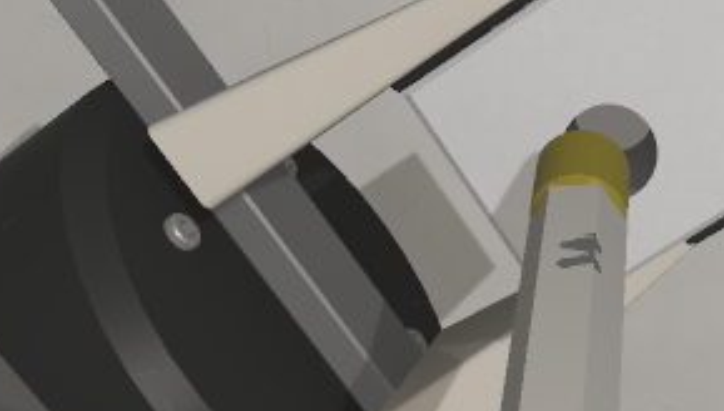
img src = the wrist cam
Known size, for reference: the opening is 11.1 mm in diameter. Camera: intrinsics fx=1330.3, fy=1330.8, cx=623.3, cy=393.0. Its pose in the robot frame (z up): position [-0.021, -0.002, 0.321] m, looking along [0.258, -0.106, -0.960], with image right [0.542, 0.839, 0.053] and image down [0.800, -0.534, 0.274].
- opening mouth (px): (608, 153)
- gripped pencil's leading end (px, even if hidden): (583, 167)
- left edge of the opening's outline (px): (559, 153)
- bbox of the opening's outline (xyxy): [560, 104, 657, 201]
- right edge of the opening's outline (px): (657, 153)
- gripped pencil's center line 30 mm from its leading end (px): (567, 328)
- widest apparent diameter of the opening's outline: 98 px
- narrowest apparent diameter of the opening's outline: 97 px
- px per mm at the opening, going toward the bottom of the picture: 8.9
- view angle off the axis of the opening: 9 degrees
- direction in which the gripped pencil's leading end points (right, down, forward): [0.03, -0.63, 0.78]

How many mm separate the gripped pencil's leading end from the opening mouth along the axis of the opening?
Hard to tell from nearly end-on: roughly 0 to 15 mm. A look from the side would help.
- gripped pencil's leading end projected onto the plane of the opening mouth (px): (584, 162)
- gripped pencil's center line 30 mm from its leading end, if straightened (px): (569, 226)

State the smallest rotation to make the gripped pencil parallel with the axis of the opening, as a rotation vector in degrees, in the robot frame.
[-11, -16, -1]

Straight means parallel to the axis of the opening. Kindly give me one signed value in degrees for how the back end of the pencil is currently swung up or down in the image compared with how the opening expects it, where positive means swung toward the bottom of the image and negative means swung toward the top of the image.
+19°

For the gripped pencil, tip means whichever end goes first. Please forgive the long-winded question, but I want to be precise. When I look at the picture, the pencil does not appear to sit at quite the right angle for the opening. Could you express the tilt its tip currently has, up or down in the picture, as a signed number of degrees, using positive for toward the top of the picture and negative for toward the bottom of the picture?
+19°

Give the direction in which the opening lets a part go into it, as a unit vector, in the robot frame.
[-0.02, 0.09, -1.00]

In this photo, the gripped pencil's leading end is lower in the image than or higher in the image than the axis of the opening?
lower

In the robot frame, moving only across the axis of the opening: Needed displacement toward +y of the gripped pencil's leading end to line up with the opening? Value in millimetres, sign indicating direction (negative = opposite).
2.8

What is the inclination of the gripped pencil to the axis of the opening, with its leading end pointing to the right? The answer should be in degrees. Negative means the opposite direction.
1

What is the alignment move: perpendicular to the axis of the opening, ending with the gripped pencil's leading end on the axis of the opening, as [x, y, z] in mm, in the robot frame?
[0.6, 2.8, 0.2]
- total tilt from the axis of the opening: 19 degrees
